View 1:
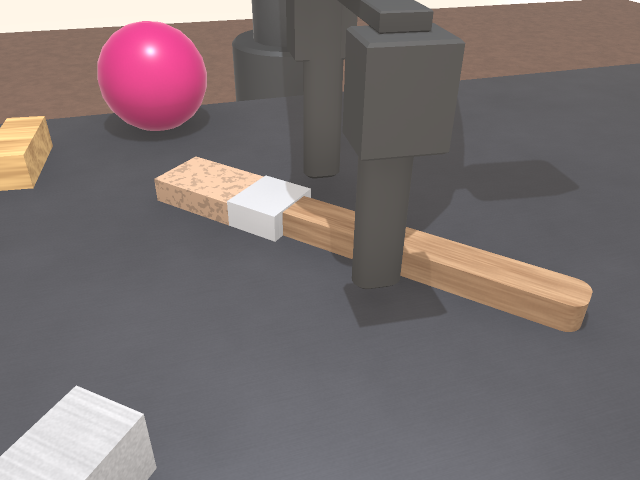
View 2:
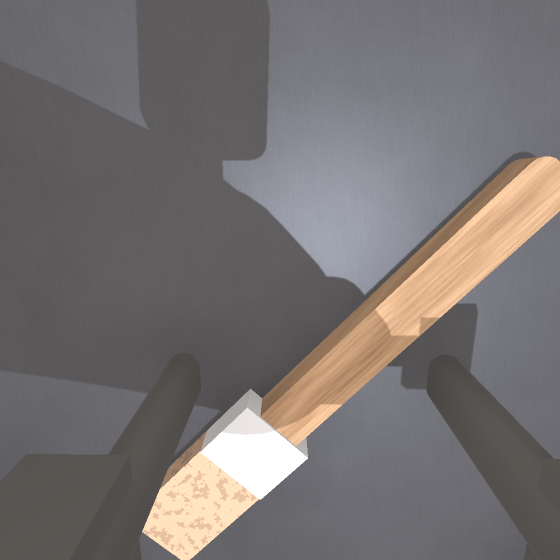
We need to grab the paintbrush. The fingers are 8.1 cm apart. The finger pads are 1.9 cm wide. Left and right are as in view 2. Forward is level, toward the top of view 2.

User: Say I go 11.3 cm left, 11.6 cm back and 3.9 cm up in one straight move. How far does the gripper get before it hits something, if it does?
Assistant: About 9.9 cm
